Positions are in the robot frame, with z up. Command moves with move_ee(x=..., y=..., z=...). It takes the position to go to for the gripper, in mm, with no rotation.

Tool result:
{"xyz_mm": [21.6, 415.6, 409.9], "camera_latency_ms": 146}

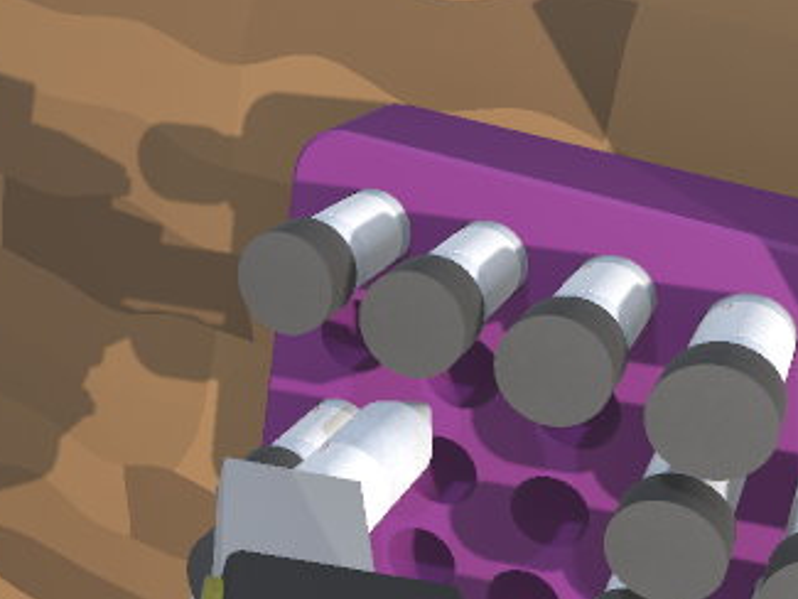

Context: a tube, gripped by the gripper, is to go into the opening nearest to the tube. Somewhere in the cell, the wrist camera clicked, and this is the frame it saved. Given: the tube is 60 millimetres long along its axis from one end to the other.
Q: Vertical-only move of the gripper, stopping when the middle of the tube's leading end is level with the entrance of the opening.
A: move_ee(x=21.6, y=415.6, z=392.7)

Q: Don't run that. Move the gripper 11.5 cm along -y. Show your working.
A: Now at [21.6, 415.6, 409.9]
Move by [0.0, -115.0, 0.0]
x: 21.6 + 0.0 = 21.6
y: 415.6 - 115.0 = 300.6
z: 409.9 + 0.0 = 409.9
Answer: move_ee(x=21.6, y=300.6, z=409.9)
